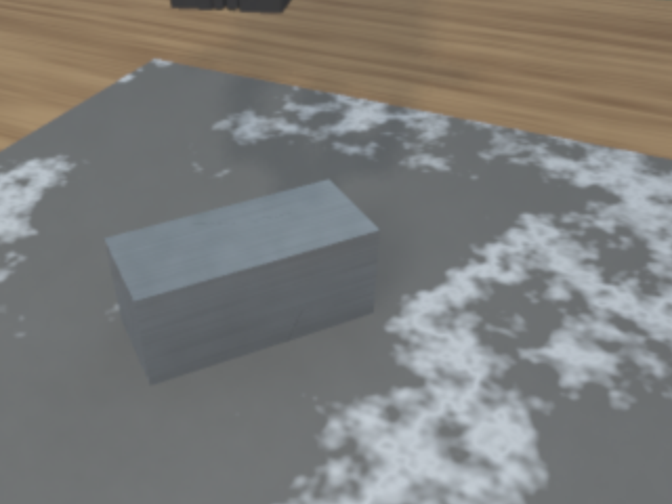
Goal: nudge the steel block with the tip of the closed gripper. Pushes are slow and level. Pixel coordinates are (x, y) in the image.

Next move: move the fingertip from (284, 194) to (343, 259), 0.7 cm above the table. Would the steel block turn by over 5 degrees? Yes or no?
Yes
